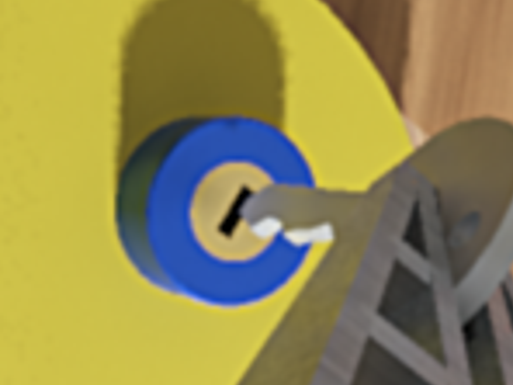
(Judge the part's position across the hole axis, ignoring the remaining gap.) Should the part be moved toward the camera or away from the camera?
away from the camera

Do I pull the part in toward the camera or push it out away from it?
Push it out away from the camera, 1.4 mm.
